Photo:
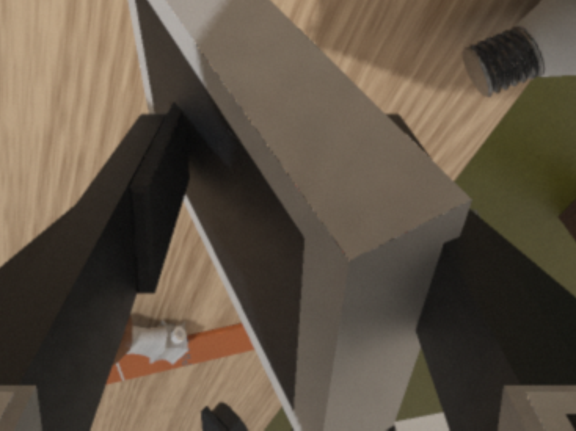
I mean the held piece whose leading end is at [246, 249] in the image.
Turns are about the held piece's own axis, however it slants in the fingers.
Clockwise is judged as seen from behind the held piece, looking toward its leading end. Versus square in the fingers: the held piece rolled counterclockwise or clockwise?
Counterclockwise
